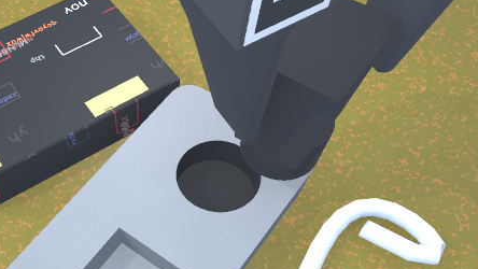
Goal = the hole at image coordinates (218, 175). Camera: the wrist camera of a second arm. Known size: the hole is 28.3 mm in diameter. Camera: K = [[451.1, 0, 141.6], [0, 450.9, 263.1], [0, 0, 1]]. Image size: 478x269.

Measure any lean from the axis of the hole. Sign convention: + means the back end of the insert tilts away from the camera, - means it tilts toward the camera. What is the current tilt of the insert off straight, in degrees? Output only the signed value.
+6
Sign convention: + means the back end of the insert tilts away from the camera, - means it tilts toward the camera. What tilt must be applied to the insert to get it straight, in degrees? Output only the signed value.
-6
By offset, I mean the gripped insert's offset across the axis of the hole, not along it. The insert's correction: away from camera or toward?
Toward the camera.
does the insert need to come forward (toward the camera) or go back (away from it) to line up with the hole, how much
forward, 9.3 mm
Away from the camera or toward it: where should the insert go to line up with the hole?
Toward it
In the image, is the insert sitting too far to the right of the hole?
Yes
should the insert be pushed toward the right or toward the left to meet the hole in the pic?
toward the left
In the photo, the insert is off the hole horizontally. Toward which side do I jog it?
The left side
